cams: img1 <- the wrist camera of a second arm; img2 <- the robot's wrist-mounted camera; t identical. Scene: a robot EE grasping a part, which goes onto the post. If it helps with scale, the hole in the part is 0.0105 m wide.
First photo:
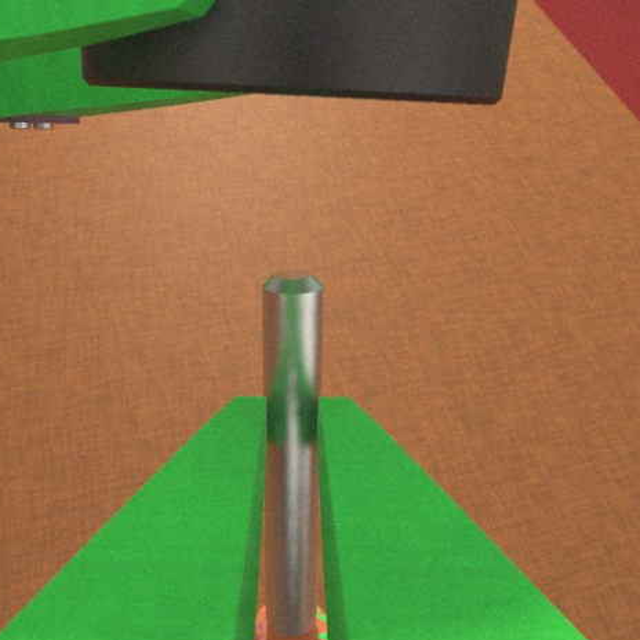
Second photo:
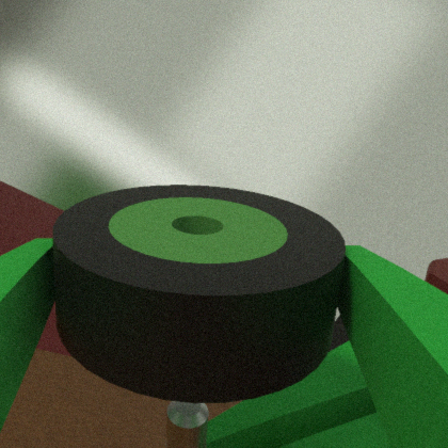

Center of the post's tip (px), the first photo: (292, 274)
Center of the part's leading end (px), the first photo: (291, 95)
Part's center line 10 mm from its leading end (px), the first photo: (295, 17)
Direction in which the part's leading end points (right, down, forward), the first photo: [-0.05, 0.94, 0.35]
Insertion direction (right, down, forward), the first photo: [0.00, 0.95, 0.32]
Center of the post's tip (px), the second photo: (188, 405)
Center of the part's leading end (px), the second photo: (192, 311)
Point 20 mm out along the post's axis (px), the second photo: (191, 334)
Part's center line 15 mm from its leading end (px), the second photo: (196, 246)
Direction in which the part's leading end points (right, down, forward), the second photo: [-0.04, 0.95, 0.30]
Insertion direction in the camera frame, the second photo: [-0.03, 0.94, 0.35]
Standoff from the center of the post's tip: 26.2 mm
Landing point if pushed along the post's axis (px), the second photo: (188, 406)
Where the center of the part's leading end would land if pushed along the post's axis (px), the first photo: (290, 274)

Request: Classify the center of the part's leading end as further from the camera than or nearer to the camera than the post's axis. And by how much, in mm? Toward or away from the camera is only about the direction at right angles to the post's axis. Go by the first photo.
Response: Further, 0.1 mm

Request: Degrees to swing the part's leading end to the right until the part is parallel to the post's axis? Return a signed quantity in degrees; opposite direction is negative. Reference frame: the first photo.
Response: 3

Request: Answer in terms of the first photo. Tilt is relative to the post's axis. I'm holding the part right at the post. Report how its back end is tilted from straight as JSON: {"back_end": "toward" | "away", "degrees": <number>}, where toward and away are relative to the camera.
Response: {"back_end": "toward", "degrees": 2}

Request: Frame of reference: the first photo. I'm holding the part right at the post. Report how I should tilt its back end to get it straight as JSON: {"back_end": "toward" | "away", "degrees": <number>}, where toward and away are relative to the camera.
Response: {"back_end": "away", "degrees": 2}
